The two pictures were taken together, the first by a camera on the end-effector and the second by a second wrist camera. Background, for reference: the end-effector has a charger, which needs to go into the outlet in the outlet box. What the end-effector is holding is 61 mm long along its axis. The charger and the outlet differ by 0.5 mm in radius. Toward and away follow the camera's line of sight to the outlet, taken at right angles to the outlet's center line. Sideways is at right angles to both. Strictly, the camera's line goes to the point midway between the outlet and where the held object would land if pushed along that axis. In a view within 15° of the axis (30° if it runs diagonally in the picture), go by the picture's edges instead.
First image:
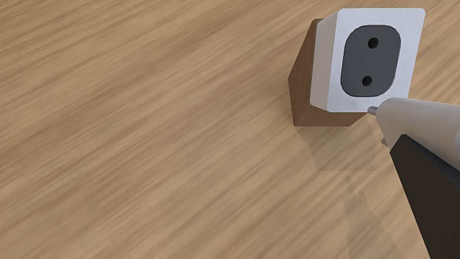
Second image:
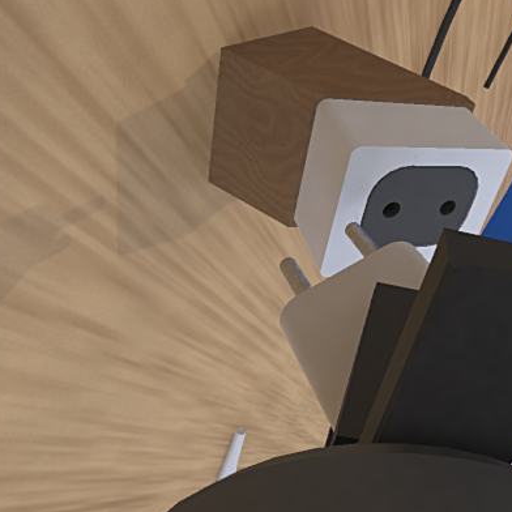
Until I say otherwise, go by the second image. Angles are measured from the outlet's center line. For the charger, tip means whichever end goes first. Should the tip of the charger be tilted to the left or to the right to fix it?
The tip should be tilted to the right.

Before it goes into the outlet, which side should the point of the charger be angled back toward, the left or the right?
It should be angled back toward the right.

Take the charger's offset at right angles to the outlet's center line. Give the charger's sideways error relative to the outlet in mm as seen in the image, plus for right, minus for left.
-28.5 mm

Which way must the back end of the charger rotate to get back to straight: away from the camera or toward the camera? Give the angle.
Away from the camera, 5°

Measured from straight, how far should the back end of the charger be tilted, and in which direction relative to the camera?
5°, away from the camera

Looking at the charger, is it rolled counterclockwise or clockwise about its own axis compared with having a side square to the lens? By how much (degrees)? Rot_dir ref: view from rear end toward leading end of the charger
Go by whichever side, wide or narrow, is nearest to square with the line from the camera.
Clockwise, 8°

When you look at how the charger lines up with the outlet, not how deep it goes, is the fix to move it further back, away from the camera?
Yes

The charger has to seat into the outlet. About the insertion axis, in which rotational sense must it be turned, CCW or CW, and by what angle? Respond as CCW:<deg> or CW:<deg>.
CW:29

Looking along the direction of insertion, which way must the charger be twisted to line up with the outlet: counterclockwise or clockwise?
clockwise

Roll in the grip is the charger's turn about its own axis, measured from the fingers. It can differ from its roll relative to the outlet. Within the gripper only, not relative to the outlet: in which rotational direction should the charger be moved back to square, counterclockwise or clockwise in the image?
Clockwise

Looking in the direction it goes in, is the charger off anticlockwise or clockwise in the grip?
anticlockwise

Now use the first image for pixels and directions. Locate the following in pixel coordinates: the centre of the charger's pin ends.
[378, 125]

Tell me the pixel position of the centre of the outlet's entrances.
[370, 62]

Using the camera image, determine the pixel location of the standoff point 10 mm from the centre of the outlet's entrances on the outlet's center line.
[383, 61]

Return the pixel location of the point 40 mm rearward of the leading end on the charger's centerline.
[440, 150]

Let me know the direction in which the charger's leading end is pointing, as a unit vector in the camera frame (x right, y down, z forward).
[0.13, -0.23, 0.96]

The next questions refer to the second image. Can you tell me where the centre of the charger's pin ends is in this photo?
[319, 245]

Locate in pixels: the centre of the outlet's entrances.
[420, 208]

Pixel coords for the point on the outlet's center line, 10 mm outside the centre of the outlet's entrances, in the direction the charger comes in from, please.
[436, 230]

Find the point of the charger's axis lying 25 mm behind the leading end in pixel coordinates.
[360, 303]

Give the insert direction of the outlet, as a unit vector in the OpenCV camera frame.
[-0.40, -0.63, 0.67]

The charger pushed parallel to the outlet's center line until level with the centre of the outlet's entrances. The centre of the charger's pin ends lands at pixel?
[311, 229]

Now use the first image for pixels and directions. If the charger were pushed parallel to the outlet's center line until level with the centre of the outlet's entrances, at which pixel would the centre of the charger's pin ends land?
[369, 122]
